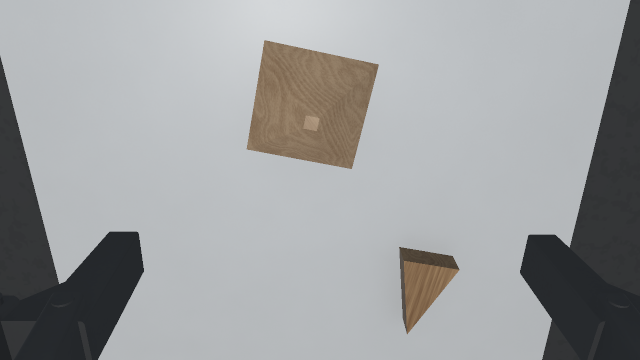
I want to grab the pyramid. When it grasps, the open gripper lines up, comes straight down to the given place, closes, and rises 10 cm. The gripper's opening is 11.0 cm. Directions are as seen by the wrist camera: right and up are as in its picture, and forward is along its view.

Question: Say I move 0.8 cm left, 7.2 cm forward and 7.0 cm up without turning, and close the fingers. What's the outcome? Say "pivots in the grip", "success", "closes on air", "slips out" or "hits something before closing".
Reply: closes on air
